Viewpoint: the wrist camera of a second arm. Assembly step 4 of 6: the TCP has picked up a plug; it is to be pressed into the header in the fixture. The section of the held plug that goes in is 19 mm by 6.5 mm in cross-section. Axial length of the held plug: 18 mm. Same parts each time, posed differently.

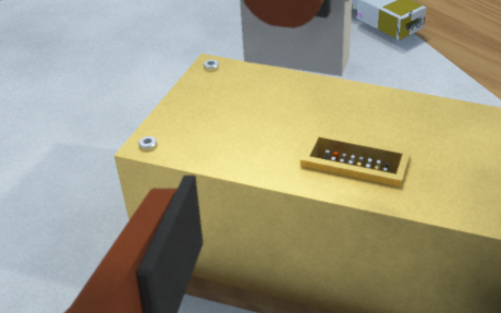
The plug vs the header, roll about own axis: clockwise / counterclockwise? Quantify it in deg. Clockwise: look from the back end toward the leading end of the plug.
counterclockwise, 3 degrees
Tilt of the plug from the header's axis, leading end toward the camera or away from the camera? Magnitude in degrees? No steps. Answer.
0 degrees
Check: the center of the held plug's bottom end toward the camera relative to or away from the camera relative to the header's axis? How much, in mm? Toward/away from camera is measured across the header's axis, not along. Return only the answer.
toward, 5.4 mm
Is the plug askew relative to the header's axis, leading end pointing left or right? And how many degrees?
0 degrees
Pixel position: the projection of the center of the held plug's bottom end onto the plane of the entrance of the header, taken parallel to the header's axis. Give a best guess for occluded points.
(298, 169)
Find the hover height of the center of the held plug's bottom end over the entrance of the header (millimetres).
27.7 mm

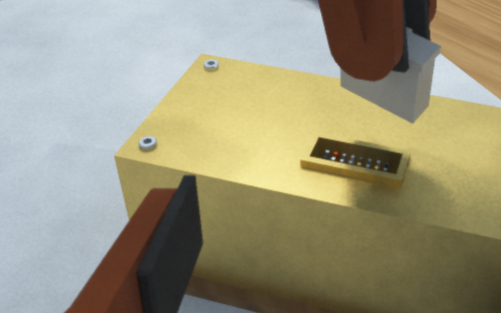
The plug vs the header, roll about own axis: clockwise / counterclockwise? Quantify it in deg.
clockwise, 21 degrees
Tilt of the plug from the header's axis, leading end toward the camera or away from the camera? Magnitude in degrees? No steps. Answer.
away, 10 degrees
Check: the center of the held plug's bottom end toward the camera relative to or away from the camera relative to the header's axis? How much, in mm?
away, 6.5 mm
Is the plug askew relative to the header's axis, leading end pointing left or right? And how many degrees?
right, 1 degree
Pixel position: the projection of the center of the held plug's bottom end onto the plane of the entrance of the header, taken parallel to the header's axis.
(380, 138)
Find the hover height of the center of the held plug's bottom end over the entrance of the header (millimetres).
11.7 mm

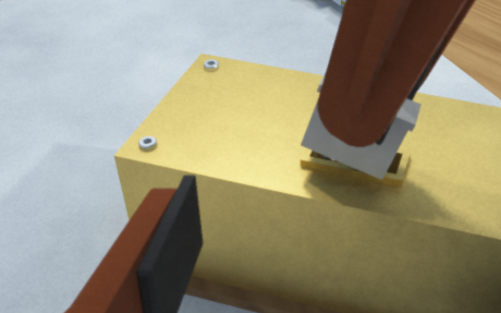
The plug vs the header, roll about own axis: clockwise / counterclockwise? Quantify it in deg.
counterclockwise, 1 degree
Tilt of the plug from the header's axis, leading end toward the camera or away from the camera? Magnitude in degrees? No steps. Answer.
away, 4 degrees
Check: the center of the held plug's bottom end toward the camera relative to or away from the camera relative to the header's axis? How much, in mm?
toward, 3.2 mm
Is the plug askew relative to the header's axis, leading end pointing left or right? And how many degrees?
left, 16 degrees
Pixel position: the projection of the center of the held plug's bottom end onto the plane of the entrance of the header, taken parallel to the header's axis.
(344, 163)
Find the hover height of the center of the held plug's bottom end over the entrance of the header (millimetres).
2.8 mm

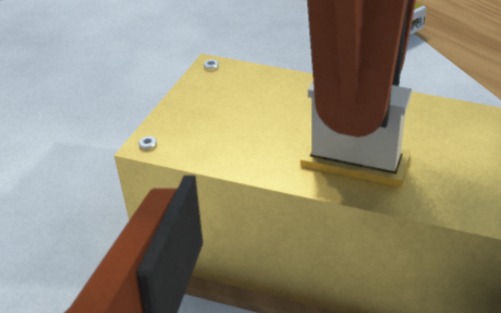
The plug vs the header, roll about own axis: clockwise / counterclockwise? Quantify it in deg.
0 degrees
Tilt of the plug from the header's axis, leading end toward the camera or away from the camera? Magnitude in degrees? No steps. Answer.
0 degrees
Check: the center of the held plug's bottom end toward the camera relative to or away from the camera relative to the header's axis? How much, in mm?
0.0 mm
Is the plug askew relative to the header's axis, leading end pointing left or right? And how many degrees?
0 degrees
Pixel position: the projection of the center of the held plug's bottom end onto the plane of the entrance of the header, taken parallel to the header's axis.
(356, 155)
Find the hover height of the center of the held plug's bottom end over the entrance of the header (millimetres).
0.2 mm

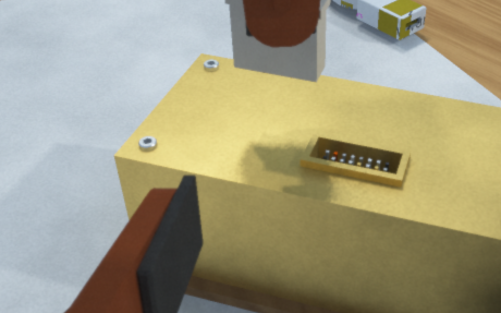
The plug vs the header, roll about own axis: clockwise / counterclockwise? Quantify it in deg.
0 degrees
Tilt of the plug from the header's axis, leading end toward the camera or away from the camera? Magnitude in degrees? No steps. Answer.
0 degrees
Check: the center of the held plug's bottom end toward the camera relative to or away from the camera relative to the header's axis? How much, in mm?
away, 11.1 mm
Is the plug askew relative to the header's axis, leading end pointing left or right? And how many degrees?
0 degrees
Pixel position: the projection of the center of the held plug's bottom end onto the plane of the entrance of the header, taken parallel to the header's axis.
(281, 123)
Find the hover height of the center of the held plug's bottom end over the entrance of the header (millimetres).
15.6 mm

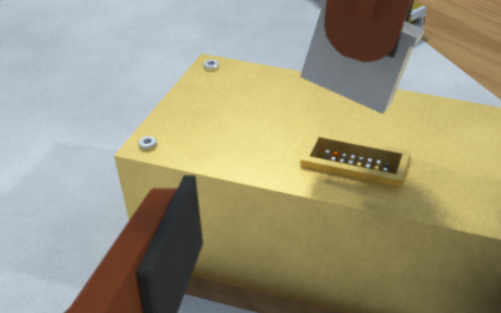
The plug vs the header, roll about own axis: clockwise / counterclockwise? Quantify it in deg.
clockwise, 6 degrees
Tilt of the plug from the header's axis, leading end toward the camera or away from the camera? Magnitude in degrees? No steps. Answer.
toward, 10 degrees
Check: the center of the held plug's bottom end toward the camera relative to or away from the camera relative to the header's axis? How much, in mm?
away, 0.5 mm
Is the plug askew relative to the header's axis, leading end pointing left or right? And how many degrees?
left, 15 degrees
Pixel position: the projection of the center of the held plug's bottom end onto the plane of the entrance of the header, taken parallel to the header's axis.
(343, 153)
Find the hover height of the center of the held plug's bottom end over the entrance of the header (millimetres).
16.8 mm
